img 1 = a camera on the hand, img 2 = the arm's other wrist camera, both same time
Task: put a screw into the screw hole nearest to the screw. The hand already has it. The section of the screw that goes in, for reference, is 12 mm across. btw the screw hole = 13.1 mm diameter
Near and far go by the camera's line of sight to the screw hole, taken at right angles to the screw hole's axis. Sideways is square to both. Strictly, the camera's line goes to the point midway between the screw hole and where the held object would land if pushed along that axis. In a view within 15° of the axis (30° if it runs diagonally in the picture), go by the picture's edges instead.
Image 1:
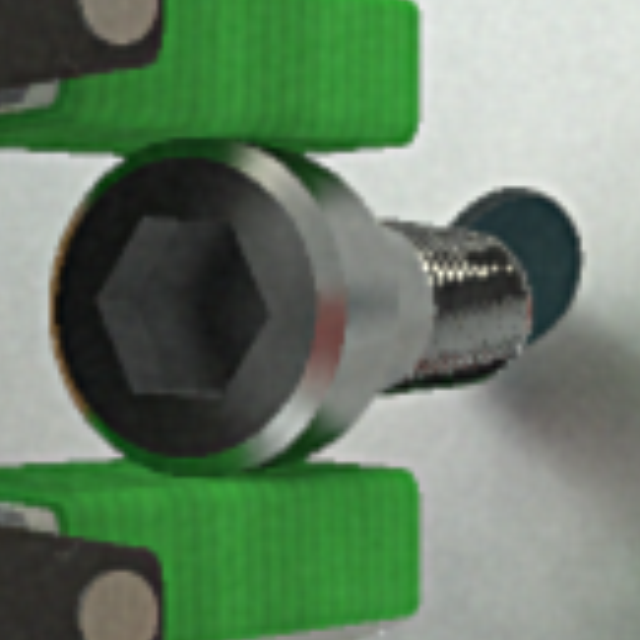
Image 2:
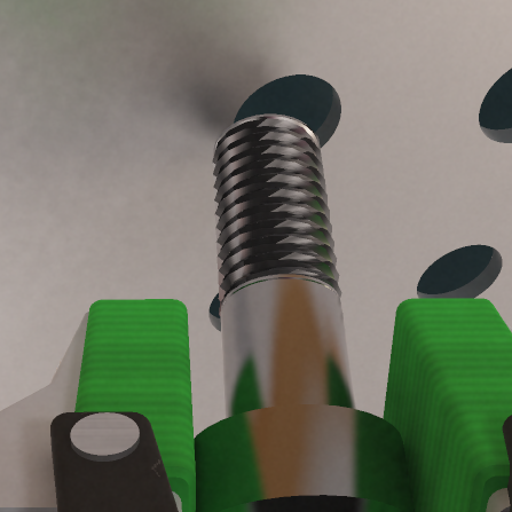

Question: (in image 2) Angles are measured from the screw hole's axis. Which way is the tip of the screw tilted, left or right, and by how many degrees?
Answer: Right, 14.8 degrees
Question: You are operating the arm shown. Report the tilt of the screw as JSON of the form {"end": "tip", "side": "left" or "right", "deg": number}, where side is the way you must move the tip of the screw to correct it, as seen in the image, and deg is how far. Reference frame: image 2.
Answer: {"end": "tip", "side": "left", "deg": 14.8}
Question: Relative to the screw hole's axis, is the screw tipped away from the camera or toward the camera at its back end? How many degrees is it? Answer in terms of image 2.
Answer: 2.8 deg away
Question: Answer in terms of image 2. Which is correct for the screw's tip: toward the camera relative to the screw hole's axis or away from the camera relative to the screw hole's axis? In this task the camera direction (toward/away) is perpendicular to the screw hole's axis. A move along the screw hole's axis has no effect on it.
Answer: Toward
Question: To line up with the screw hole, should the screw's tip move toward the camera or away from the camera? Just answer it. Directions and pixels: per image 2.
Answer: Away
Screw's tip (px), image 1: (461,307)
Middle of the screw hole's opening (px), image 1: (505,268)
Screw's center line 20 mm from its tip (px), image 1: (356,307)
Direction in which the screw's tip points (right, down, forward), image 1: [0.18, 0.00, 0.98]
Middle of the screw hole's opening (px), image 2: (287,122)
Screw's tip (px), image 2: (265,148)
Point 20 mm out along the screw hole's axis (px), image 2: (348,241)
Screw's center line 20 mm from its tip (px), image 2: (279,301)
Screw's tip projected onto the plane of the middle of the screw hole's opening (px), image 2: (252,121)
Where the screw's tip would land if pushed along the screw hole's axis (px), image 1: (491,321)
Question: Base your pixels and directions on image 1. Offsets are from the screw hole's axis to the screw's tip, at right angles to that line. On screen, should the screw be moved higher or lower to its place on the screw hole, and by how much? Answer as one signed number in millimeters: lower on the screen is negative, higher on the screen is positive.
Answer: +4.2 mm
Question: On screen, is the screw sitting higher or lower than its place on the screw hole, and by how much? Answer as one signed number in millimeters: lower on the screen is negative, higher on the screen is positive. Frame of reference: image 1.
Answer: -4.2 mm
